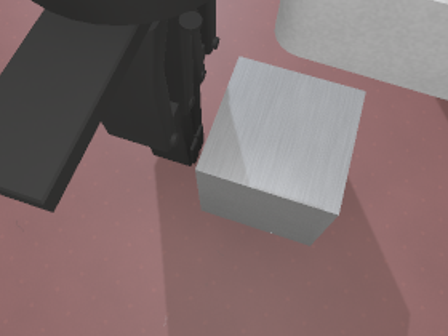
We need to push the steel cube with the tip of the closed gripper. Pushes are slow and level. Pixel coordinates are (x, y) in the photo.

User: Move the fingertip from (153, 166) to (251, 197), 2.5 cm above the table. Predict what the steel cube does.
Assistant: It slides, and turns counterclockwise by about 30° (seen from above).
